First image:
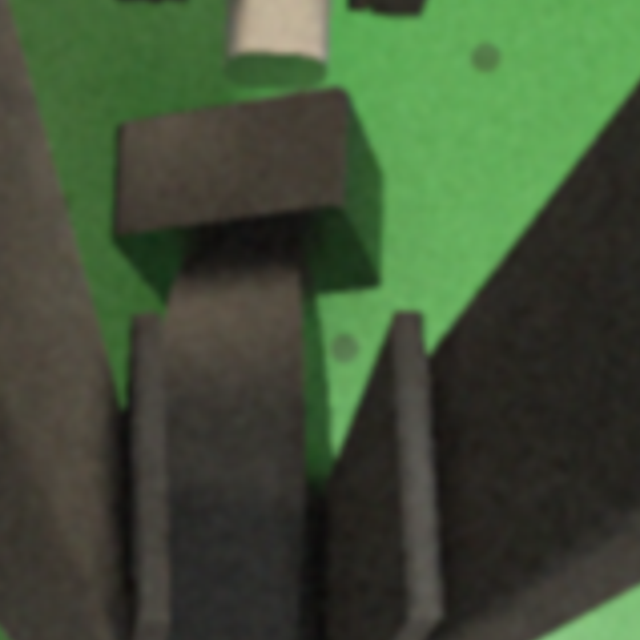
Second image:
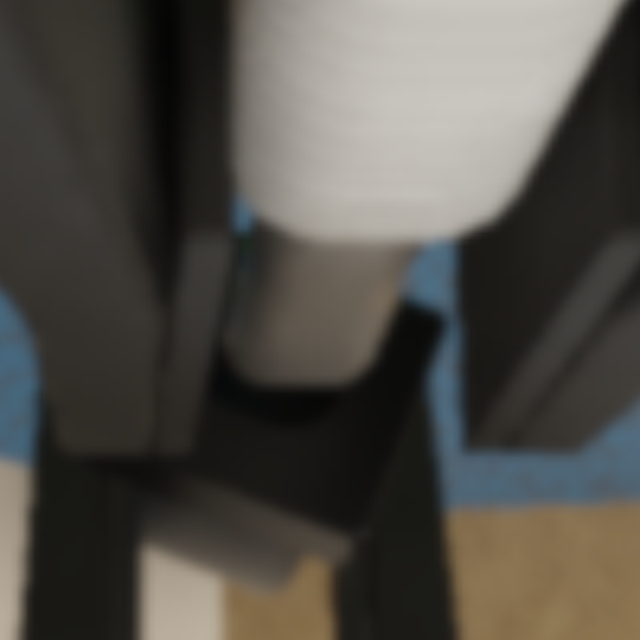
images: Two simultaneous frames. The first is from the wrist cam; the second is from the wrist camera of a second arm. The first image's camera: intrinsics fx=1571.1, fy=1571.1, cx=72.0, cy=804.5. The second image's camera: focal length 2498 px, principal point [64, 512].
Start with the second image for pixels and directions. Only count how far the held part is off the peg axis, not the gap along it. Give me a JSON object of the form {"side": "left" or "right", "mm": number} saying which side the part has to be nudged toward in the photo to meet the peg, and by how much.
{"side": "right", "mm": 1.6}
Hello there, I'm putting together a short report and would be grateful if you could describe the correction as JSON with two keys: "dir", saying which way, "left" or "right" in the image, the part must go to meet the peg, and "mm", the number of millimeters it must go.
{"dir": "right", "mm": 1.6}
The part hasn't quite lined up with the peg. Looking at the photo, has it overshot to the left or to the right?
It has overshot to the left.
